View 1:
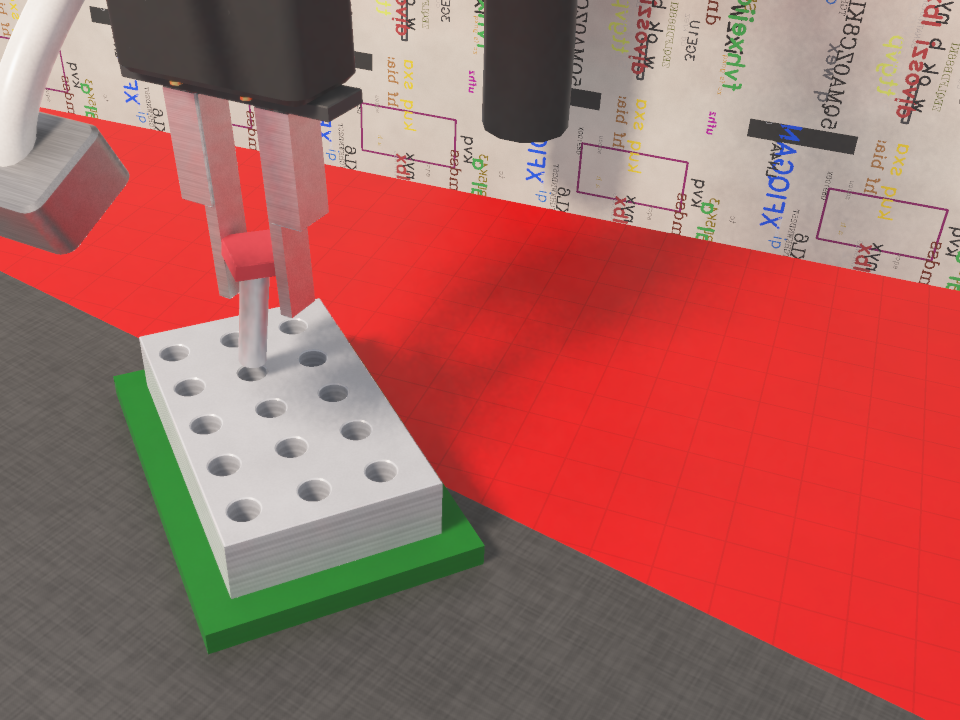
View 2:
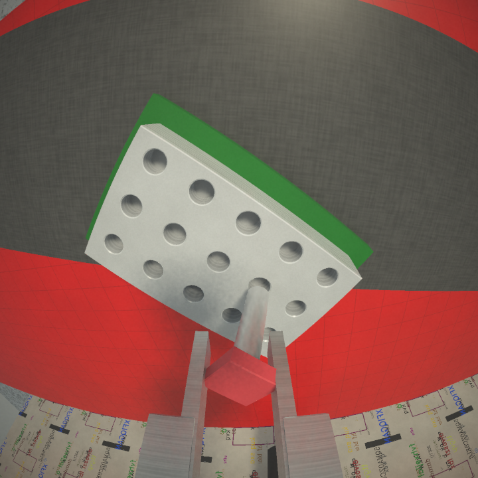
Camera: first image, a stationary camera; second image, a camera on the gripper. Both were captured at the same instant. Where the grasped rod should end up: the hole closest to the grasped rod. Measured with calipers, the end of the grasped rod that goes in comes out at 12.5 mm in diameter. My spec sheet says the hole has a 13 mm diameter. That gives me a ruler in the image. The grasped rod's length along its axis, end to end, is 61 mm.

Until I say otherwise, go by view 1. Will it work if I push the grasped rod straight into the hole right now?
No. Tilt the grasped rod's back end 5° to the left and 4° further from the camera, pivoting on its tip. Move the grasped rod 1 mm to the left and 1 mm further from the camera. Then slide it straight in.
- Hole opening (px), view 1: (252, 372)
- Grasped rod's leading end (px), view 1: (252, 359)
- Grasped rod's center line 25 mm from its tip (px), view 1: (253, 315)
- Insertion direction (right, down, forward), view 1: [-0.04, 0.81, 0.58]
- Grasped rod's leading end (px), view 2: (258, 295)
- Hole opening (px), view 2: (259, 287)
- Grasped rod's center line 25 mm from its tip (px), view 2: (252, 325)
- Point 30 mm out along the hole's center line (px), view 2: (259, 322)
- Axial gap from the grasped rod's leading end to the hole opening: 8 mm
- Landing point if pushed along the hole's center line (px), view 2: (258, 287)
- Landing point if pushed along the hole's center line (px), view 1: (253, 372)
